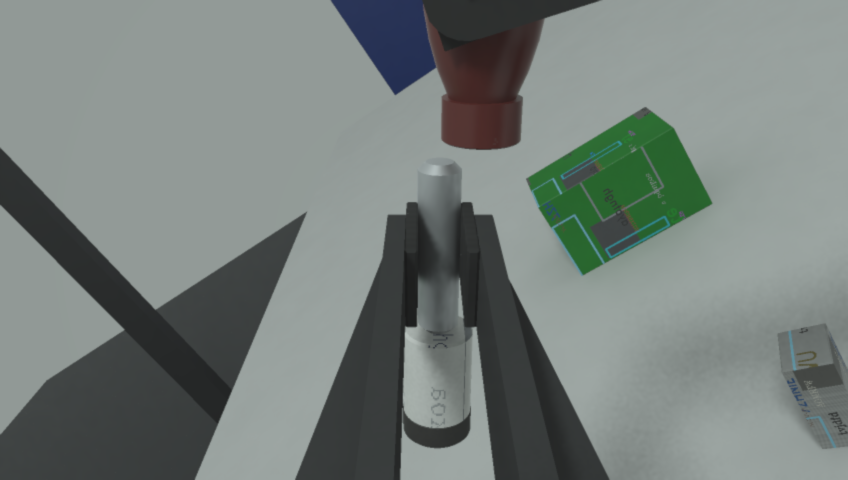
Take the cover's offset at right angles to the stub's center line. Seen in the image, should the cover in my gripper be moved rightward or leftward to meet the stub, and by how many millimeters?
Leftward, 8.4 mm
